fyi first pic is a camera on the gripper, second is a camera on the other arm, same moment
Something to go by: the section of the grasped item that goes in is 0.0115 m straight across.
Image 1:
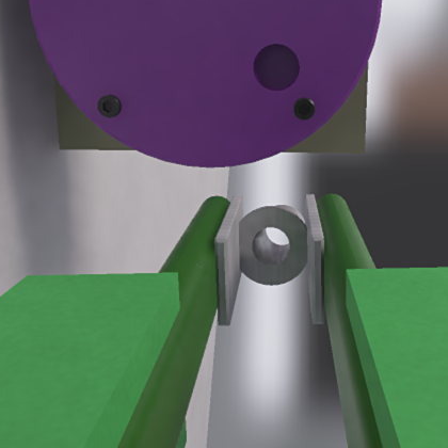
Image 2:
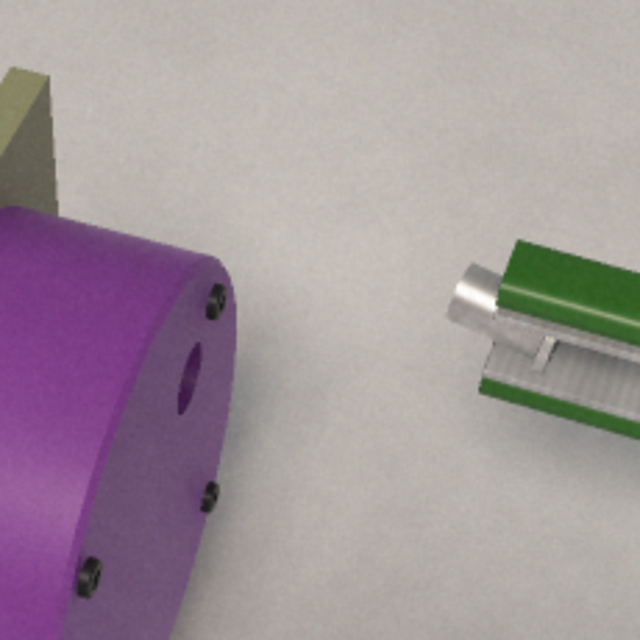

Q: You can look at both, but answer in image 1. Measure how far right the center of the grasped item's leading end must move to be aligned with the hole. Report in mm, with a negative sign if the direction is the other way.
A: -2.1

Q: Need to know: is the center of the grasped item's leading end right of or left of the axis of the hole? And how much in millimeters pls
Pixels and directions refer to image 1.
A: right, 2.1 mm

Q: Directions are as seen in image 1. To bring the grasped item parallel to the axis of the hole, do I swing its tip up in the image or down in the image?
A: up

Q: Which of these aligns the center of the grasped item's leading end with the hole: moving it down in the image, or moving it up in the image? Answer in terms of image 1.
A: up

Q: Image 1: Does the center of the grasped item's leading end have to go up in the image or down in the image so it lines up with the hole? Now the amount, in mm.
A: up, 35.7 mm

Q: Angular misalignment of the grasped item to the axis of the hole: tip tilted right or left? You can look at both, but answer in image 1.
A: right

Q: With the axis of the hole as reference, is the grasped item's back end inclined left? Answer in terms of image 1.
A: yes

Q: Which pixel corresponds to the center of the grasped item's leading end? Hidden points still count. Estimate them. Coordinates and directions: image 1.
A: (281, 229)

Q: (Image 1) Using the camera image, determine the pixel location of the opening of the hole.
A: (276, 67)

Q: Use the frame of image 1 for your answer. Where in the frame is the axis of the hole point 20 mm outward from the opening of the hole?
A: (274, 70)

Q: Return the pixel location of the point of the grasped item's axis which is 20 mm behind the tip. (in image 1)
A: (271, 245)

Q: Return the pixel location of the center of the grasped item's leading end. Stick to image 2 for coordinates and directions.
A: (459, 290)

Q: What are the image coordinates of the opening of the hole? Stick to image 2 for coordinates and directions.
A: (189, 378)

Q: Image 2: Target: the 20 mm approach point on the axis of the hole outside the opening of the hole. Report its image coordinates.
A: (296, 407)

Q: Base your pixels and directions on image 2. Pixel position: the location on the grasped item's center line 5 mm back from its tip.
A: (483, 301)

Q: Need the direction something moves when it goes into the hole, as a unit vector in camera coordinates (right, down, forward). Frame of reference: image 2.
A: [-0.96, -0.27, 0.12]

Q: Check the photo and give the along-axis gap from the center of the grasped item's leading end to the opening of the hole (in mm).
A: 41.2 mm

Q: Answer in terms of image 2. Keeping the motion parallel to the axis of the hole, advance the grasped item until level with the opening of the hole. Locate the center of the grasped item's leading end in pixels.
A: (250, 236)

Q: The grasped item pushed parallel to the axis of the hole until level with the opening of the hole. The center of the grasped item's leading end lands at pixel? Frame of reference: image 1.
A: (284, 185)

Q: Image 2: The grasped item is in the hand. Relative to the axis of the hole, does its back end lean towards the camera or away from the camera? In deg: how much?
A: towards, 3 deg

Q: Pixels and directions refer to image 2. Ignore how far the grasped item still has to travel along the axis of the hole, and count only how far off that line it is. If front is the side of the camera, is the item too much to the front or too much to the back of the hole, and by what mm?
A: Too much to the back, 22.2 mm.

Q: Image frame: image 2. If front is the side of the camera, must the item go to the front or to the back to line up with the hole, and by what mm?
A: To the front, 22.2 mm.
